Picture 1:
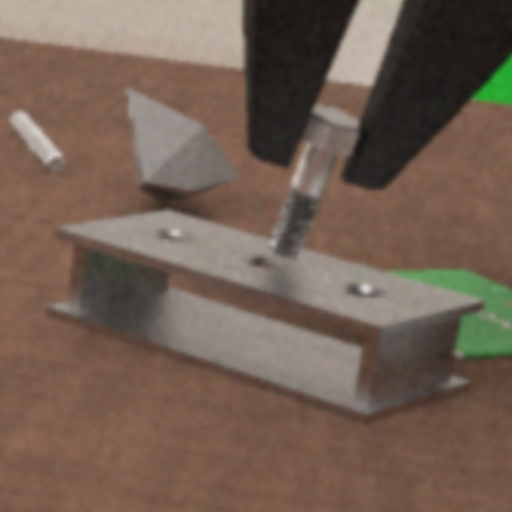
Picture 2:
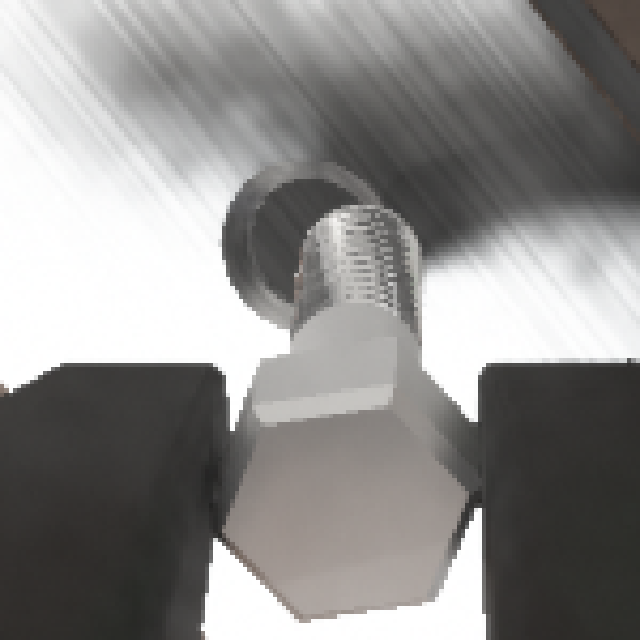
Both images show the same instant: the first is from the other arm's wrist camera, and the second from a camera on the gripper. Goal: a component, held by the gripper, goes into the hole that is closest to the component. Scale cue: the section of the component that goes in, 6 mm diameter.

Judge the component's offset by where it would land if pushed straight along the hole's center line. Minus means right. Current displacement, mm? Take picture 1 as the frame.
-3.0 mm
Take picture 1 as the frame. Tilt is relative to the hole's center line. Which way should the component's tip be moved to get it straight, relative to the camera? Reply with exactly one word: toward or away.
toward
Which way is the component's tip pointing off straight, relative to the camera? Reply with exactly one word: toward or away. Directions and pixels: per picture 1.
away
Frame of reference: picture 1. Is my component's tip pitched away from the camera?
Yes.
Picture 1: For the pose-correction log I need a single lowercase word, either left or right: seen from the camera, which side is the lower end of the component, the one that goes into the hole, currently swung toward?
left
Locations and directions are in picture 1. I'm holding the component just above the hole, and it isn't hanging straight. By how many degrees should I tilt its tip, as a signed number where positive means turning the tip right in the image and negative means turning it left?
12°
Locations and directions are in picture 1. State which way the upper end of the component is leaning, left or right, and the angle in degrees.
Right, 12 degrees
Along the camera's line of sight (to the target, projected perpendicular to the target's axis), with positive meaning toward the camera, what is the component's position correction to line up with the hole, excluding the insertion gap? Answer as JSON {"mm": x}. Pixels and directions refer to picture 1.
{"mm": 0.8}
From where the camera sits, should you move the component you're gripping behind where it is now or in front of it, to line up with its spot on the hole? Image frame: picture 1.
In front
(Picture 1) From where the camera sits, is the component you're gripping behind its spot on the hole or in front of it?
Behind
